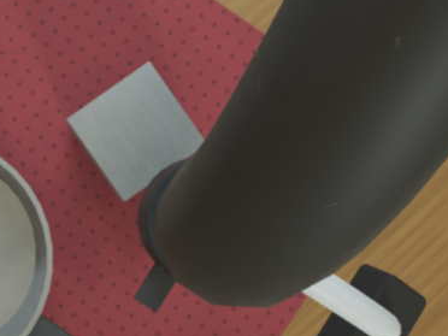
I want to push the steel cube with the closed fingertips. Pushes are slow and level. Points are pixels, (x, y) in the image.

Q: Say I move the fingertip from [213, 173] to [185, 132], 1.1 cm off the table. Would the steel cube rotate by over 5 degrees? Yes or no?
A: Yes
